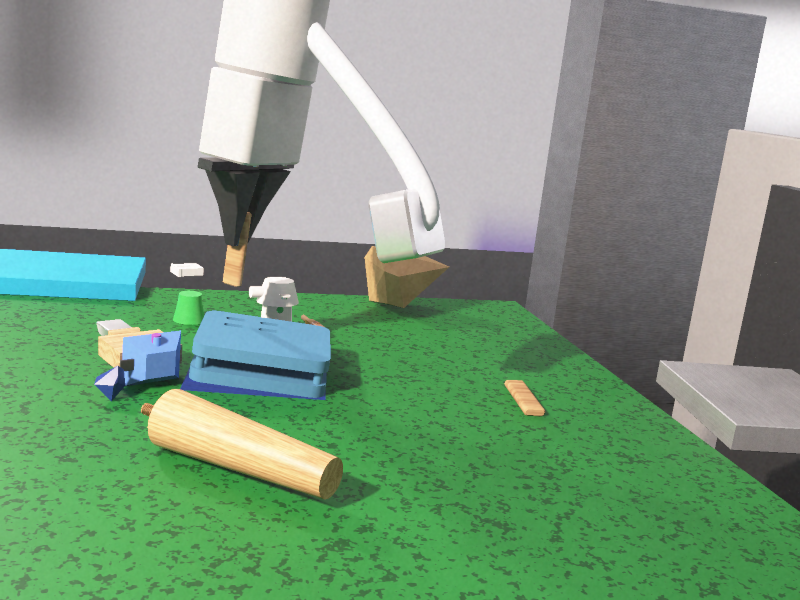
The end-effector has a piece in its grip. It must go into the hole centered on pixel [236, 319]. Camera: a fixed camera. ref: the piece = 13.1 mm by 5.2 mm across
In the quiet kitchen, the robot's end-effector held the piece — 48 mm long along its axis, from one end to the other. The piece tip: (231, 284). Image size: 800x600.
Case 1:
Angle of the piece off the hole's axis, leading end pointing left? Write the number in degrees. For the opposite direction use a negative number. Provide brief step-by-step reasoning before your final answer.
Leading end at (231, 284)
20 mm back along its center line: (236, 254)
If it were straight, that would be at (236, 254)
The difference has a component of 0.0 px left
At about 1.62 px/mm, that's 0.0 / 1.62 = 0.0 mm
Its rear end leans asin(0.0 / 20) = 0° that way
So: 0
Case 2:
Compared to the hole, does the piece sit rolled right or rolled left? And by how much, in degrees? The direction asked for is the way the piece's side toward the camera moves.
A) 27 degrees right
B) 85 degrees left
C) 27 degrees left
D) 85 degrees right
C
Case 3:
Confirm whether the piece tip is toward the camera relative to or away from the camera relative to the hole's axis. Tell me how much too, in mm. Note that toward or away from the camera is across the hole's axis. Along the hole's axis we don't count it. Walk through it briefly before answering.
Leading end at (231, 284), hole at (236, 319)
Gap along the axis ≈ 19.6 mm
Pushed straight in, it lands at (227, 314)
Its miss has a component of 4.0 px away from the camera
Scale that way ≈ 0.47 px/mm
Offset = 4.0 / 0.47 = 8.5 mm
So: away, 8.5 mm
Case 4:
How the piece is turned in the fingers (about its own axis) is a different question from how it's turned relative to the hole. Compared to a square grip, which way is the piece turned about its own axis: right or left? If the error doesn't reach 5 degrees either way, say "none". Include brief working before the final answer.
Across its leading end, its midline runs from (224, 282) to (239, 286)
Square in the fingers, that would run from (224, 282) to (239, 286)
So it's rolled about 0°
So: none
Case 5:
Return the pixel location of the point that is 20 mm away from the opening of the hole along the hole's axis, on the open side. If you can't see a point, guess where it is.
(241, 288)
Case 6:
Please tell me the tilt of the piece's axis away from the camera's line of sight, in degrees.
75 degrees
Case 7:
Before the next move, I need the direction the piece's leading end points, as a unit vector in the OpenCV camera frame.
[-0.18, 0.95, 0.24]
